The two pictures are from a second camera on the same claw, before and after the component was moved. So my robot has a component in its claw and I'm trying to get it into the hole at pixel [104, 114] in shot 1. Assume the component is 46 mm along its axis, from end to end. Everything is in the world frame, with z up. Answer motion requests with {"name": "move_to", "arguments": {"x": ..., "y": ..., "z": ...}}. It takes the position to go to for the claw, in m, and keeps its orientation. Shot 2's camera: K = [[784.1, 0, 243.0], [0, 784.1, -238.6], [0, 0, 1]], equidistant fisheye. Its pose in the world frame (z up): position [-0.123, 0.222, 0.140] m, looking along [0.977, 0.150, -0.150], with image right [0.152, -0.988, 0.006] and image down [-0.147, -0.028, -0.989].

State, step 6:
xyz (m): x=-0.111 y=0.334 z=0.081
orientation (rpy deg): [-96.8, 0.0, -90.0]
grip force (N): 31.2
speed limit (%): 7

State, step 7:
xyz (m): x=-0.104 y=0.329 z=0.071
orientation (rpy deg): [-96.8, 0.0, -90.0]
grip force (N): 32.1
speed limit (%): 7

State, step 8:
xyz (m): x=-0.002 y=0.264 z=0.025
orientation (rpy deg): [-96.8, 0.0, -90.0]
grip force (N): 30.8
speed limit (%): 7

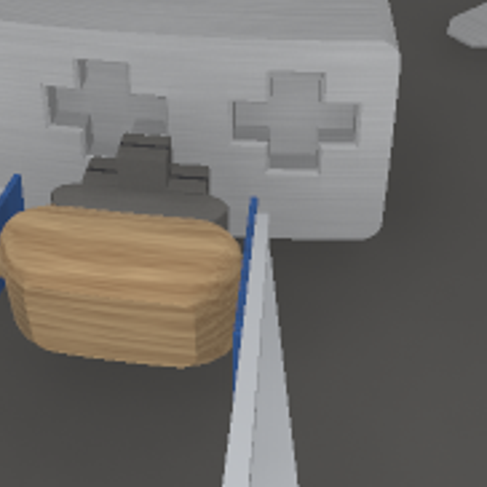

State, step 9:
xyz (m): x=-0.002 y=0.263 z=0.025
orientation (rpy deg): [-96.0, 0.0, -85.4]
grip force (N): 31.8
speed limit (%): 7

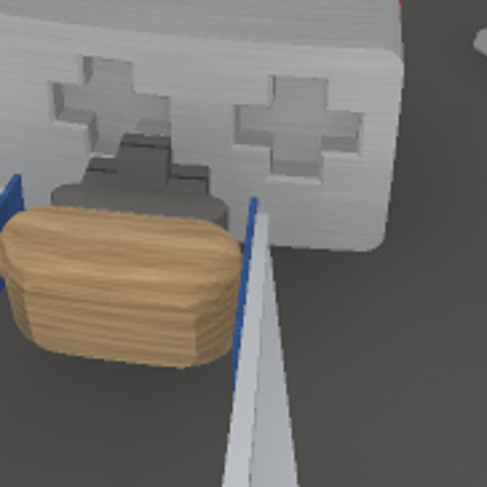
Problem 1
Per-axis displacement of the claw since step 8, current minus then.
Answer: x=0.000 y=-0.001 z=0.000
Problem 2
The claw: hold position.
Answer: {"name": "move_to", "arguments": {"x": -0.002, "y": 0.263, "z": 0.025}}
